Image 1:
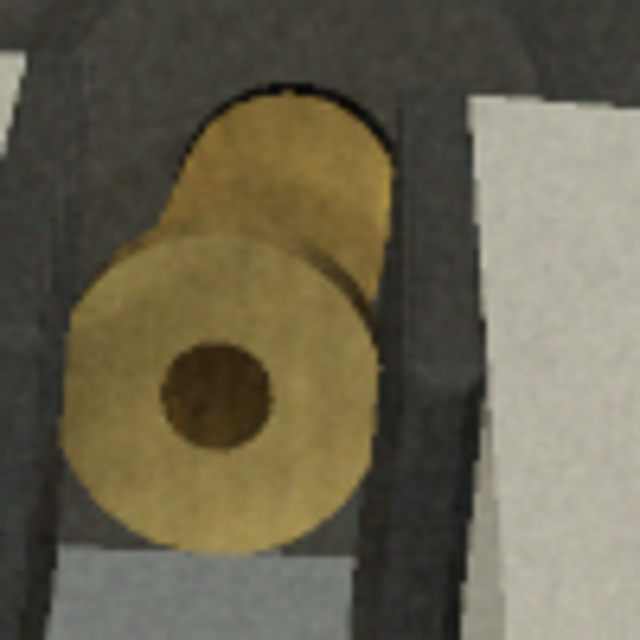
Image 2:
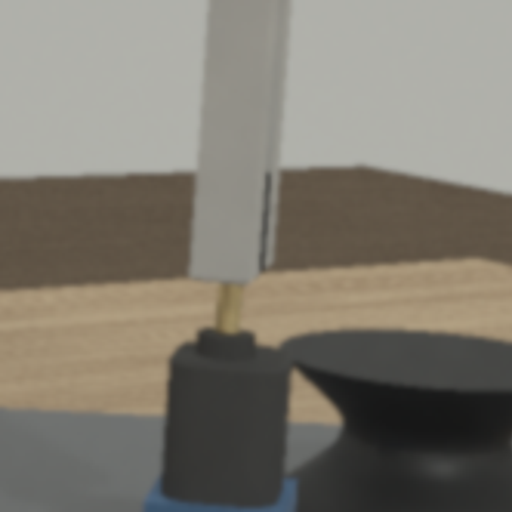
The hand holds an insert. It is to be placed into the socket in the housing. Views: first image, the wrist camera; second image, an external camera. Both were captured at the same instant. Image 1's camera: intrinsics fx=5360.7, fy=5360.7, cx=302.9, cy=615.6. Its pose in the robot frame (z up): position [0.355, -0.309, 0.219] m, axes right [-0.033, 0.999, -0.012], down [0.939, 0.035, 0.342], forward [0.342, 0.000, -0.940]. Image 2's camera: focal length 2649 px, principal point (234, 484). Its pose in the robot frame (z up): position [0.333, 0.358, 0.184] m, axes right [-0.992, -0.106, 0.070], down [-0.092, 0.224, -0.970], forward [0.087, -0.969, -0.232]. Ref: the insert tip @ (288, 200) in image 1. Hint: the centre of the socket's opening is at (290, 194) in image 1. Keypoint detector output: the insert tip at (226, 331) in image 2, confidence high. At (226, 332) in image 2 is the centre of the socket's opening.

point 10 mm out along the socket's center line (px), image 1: (285, 290)
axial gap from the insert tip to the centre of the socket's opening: 0.4 mm

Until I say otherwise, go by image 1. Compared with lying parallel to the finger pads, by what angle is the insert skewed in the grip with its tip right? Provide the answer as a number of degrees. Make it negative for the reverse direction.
4.5
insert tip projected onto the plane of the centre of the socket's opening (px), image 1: (288, 196)

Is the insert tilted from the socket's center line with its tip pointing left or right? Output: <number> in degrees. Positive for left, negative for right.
-4.5

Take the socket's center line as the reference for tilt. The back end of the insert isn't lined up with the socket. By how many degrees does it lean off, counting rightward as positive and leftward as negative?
-4.5°
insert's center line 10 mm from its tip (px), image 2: (230, 292)
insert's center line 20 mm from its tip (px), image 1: (218, 391)
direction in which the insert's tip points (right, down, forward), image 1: [0.09, -0.33, 0.94]

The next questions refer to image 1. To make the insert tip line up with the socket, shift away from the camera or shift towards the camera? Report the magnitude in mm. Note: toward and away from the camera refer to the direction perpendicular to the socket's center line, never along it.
towards, 0.1 mm

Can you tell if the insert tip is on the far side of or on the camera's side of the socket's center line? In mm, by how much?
far side, 0.1 mm
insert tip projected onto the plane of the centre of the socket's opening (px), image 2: (226, 332)
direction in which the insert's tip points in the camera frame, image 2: [-0.09, 0.98, 0.16]

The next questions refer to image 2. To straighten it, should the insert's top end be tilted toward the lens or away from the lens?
Toward the lens, 4.4 degrees.

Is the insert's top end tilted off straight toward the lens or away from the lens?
Away from the lens, 4.4 degrees.
